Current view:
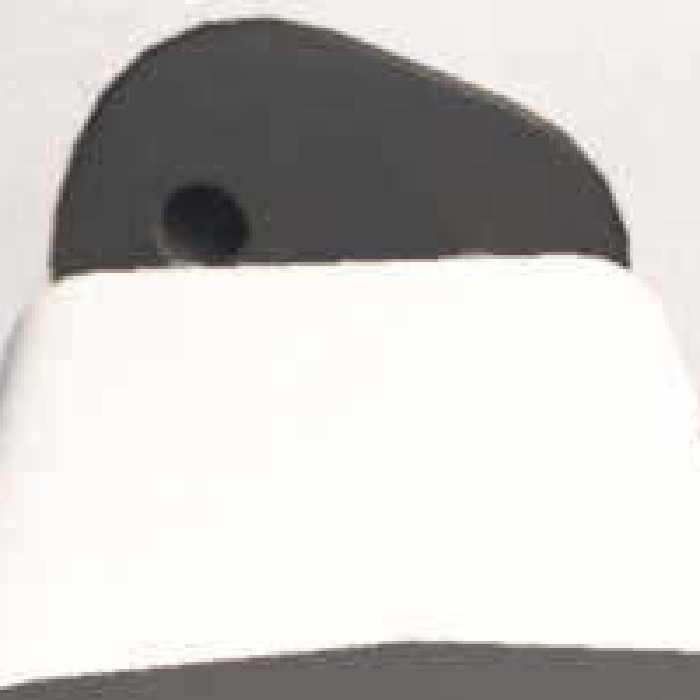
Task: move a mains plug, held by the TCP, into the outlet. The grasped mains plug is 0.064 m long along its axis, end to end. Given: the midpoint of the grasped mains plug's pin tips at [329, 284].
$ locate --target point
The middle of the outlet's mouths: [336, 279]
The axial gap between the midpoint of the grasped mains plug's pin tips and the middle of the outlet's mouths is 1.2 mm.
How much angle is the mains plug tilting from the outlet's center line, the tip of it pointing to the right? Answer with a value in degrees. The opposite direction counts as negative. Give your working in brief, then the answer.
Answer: Tip at [329, 284]
30 mm back along its center line: [342, 512]
If it were straight, that would be at [289, 493]
The difference has a component of 55.9 px to the right
At about 18.57 px/mm, that's 55.9 / 18.57 = 3.0 mm
Its back end leans asin(3.0 / 30) = 6° that way, so its tip points to the left
Answer: -6
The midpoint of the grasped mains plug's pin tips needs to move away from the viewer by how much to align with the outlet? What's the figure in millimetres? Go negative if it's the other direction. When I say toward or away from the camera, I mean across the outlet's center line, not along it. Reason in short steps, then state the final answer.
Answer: Tip at [329, 284], outlet at [336, 279]
Gap along the axis ≈ 1.2 mm
Pushed straight in, it lands at [330, 277]
Its miss has a component of 1.1 px toward the viewer
Scale that way ≈ 14.11 px/mm
Offset = 1.1 / 14.11 = 0.1 mm
Answer: 0.1
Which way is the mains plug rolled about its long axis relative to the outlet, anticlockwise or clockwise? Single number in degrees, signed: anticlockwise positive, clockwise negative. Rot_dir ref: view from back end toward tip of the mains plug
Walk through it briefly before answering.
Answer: Across its tip, its midline runs from [154, 290] to [504, 278]
Matched to the outlet, that would run from [162, 229] to [491, 337]
So it's rolled about 22° anticlockwise
Answer: 22
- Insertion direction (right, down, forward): [0.09, -0.52, 0.85]
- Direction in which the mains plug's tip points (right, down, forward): [-0.01, -0.56, 0.83]
